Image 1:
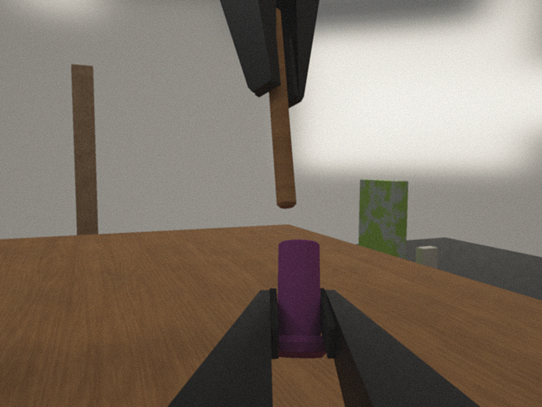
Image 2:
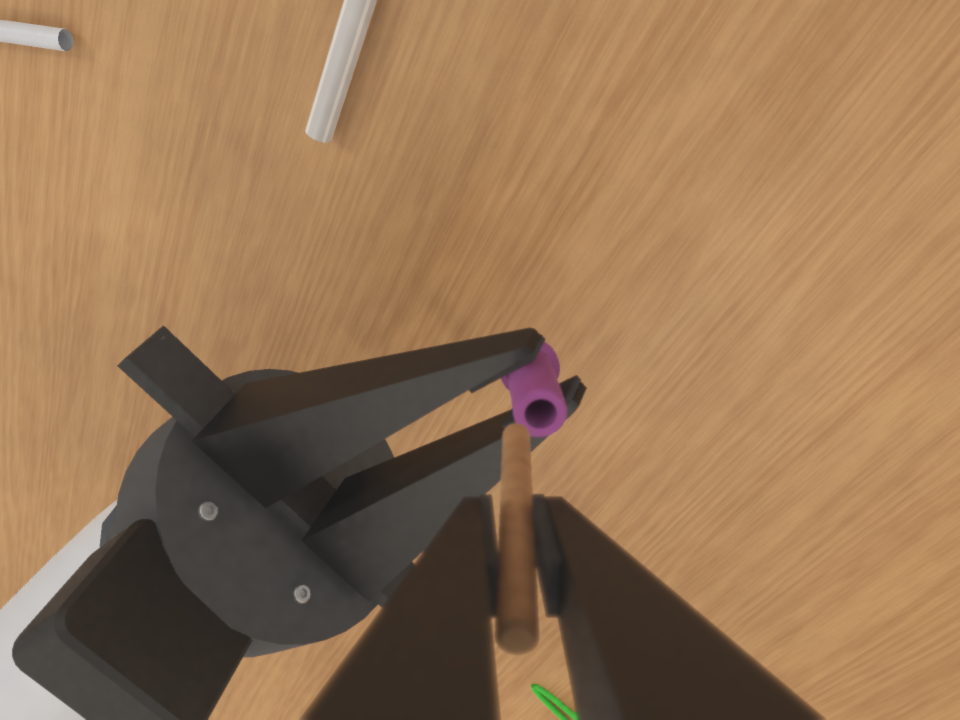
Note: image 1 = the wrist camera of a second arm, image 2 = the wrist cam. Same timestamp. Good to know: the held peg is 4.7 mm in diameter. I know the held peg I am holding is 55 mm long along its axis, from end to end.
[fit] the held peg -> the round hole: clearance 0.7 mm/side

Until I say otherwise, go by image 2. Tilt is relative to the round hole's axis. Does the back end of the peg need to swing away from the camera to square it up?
Yes
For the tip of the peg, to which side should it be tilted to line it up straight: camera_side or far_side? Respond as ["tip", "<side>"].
["tip", "camera_side"]
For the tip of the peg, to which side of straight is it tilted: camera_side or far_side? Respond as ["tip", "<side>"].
["tip", "far_side"]
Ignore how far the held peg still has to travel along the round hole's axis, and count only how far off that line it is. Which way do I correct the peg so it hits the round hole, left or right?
right
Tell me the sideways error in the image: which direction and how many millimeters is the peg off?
Left, 5.0 mm
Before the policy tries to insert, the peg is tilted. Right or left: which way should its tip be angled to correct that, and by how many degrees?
Left, 4 degrees
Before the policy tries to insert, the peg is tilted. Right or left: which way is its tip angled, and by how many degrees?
Right, 4 degrees
